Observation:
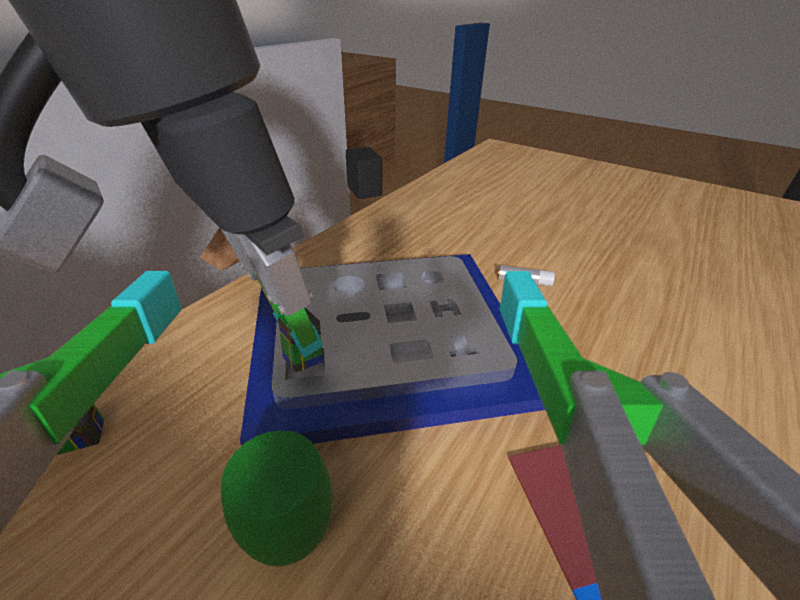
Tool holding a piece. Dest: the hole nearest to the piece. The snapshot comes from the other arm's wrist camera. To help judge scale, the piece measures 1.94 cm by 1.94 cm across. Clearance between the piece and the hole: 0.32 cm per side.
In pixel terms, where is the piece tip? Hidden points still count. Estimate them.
[302, 360]
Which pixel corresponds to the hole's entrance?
[305, 363]
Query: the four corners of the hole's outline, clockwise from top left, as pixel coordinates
[286, 351], [324, 347], [325, 375], [284, 379]
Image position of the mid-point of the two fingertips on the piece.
[302, 338]
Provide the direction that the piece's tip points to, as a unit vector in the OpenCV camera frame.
[-0.03, 0.88, 0.48]
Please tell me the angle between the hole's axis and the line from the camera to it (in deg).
45
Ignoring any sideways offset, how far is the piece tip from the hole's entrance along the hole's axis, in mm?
4 mm
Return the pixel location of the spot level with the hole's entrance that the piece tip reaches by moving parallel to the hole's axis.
[303, 364]
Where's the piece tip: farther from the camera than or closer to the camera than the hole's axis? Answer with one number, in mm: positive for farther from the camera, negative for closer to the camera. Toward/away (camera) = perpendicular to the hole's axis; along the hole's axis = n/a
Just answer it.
-1
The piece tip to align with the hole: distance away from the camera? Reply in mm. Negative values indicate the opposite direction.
1
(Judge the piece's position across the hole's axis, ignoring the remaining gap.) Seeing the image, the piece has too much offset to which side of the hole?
The left
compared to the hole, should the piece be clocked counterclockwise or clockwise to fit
clockwise
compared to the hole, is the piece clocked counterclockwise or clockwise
counterclockwise
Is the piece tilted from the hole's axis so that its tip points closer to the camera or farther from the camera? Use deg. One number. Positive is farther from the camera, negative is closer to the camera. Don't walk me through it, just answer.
-9
